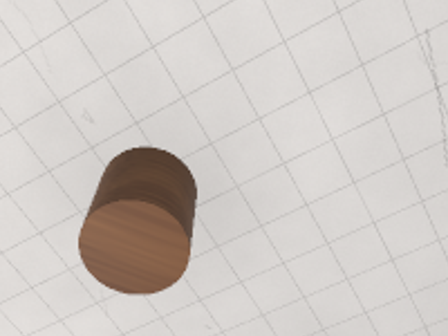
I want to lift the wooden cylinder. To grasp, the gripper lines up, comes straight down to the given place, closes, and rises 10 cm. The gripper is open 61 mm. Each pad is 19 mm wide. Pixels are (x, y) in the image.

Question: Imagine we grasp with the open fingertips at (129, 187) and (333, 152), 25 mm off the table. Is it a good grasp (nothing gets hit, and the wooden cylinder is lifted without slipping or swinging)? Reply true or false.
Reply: false
